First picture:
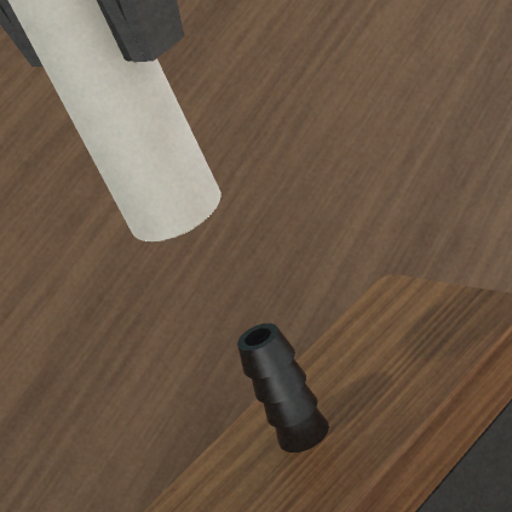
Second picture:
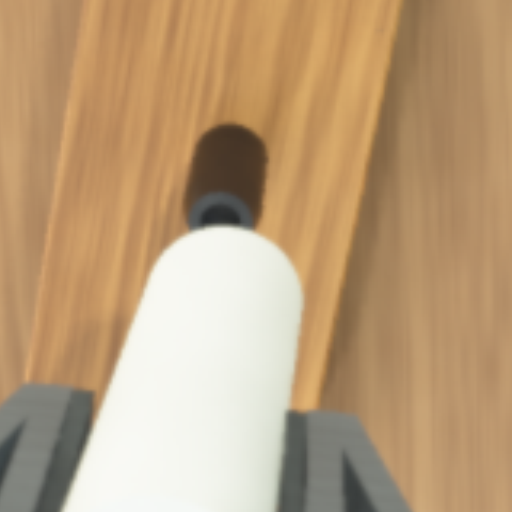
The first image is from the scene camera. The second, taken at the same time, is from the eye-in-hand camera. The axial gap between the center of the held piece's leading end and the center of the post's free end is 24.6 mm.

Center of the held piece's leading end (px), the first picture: (176, 212)
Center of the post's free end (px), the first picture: (257, 336)
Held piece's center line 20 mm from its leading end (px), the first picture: (117, 96)
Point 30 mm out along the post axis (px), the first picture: (180, 172)
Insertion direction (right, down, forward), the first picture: [0.35, 0.81, 0.47]
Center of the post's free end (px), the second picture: (220, 222)
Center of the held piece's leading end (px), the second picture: (225, 299)
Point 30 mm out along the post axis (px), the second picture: (200, 347)
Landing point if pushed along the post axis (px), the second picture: (238, 203)
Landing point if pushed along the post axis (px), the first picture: (240, 345)
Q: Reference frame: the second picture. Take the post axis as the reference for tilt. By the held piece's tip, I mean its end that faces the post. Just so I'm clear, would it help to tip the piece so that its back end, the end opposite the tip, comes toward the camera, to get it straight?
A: No
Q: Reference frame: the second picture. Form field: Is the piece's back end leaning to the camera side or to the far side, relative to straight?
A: The back end leans 2.6° to the camera side.
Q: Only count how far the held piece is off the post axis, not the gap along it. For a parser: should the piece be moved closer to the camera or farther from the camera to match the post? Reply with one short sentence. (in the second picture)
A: It should be moved farther from the camera.
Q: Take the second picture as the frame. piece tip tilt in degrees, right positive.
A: 2.2
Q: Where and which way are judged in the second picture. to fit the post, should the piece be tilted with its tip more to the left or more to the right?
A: left
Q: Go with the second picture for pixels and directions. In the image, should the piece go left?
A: Yes
